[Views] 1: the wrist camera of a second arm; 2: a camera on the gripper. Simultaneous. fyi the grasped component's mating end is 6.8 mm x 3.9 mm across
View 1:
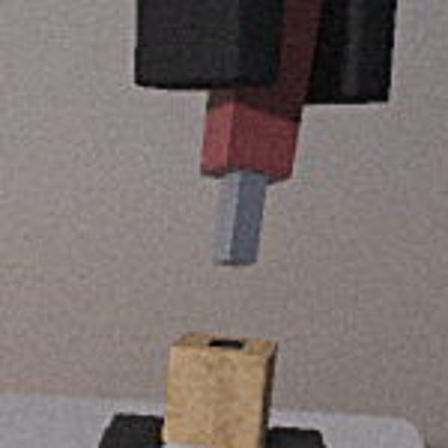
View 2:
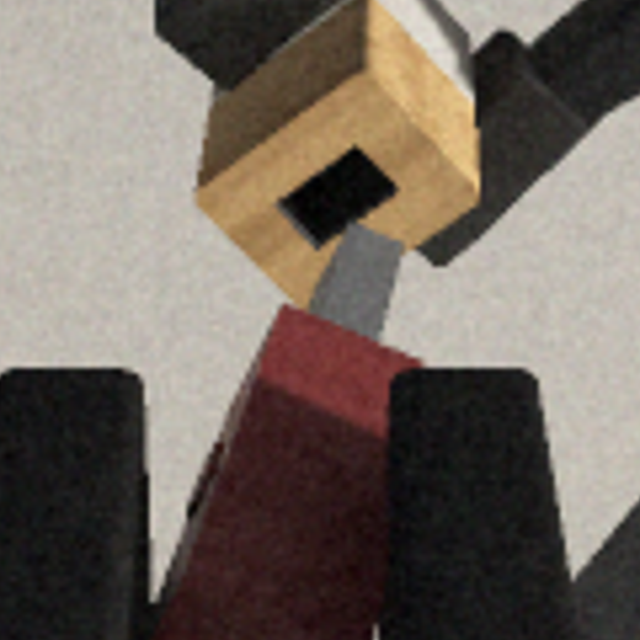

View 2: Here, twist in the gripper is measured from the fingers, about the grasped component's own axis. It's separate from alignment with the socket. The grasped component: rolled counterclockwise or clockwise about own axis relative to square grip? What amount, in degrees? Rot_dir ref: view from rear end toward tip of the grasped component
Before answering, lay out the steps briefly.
Across its tip, its midline runs from (331, 254) to (386, 277)
Square in the fingers, that would run from (329, 262) to (388, 270)
So it's rolled about 20° clockwise
Final answer: clockwise, 20 deg
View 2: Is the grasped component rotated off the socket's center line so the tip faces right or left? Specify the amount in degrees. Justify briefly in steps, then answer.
Tip at (358, 266)
30 mm back along its center line: (264, 596)
If it were straight, that would be at (347, 558)
The difference has a component of 81.2 px left
At about 18.16 px/mm, that's 81.2 / 18.16 = 4.5 mm
Its rear end leans asin(4.5 / 30) = 9° that way, so its tip points right
Final answer: right, 9 deg
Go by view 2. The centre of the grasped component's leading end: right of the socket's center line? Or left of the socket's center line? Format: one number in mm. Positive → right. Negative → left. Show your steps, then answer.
Tip at (358, 266), socket at (336, 198)
Gap along the axis ≈ 11.2 mm
Pushed straight in, it lands at (361, 181)
Its miss has a component of 24.5 px right
Scale that way ≈ 14.24 px/mm
Offset = 24.5 / 14.24 = 1.7 mm
Final answer: 1.7
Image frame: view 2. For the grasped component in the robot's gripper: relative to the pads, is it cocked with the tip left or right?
right
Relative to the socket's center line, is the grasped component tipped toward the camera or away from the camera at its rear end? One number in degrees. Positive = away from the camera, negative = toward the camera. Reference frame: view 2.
7
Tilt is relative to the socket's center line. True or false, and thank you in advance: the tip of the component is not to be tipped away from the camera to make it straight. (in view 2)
False
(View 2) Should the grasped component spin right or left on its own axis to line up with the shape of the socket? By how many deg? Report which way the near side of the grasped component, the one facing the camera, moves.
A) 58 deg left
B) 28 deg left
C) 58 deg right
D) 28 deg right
D
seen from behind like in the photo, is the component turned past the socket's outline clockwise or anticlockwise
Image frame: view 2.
anticlockwise
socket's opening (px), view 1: (226, 343)
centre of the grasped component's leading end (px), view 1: (232, 263)
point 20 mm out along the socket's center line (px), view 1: (241, 198)
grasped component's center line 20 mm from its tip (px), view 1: (252, 118)
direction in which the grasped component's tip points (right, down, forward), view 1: [-0.13, 0.99, -0.04]
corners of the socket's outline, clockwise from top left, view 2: (279, 205), (356, 150), (394, 190), (317, 244)
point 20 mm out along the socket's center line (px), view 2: (327, 358)
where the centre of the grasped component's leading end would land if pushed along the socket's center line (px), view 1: (224, 345)
